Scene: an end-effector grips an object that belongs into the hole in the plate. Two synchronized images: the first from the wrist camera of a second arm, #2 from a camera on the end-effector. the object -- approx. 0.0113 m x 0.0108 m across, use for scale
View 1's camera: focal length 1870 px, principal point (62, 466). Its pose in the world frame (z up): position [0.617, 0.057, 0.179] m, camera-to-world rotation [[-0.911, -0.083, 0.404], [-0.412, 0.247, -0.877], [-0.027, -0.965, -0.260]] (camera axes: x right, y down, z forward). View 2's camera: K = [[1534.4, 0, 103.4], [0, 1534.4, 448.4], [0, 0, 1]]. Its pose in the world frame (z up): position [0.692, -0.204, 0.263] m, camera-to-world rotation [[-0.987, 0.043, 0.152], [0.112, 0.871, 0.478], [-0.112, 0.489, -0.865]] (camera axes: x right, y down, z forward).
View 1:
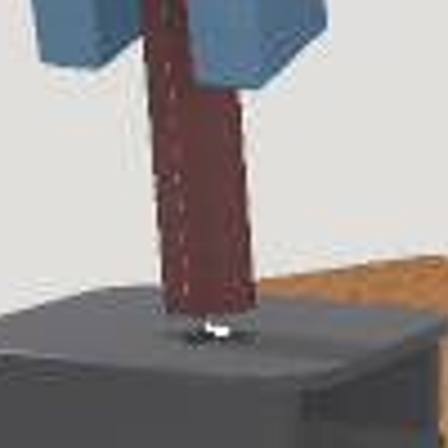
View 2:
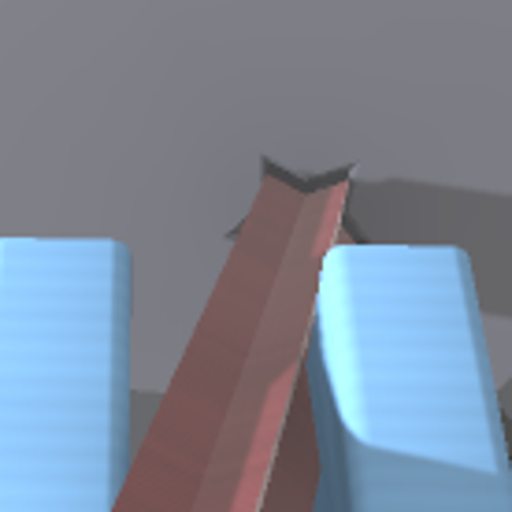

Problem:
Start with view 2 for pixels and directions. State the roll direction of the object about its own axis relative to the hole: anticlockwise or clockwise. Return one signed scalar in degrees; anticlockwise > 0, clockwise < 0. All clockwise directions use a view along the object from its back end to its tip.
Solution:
2
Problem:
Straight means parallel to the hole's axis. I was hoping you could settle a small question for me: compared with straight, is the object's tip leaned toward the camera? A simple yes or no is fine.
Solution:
No
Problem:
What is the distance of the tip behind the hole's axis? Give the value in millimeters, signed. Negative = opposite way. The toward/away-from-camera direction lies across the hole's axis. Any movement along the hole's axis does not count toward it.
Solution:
-0.1
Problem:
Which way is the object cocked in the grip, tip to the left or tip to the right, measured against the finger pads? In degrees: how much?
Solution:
right, 12 deg
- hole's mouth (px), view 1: (213, 336)
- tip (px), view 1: (212, 313)
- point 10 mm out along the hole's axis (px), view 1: (212, 255)
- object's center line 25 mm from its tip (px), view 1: (196, 106)
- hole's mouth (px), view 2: (303, 220)
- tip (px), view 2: (302, 231)
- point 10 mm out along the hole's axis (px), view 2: (303, 264)
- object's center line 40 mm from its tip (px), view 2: (236, 424)
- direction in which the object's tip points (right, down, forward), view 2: [0.22, -0.43, 0.88]
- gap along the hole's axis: 2.8 mm
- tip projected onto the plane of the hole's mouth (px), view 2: (302, 219)
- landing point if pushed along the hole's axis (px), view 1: (213, 336)
